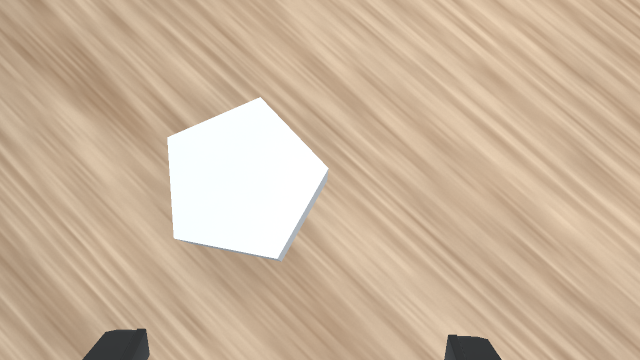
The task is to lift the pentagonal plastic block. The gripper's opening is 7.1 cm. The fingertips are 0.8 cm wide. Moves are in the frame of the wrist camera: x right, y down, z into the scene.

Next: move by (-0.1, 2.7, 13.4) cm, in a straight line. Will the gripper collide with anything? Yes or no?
No
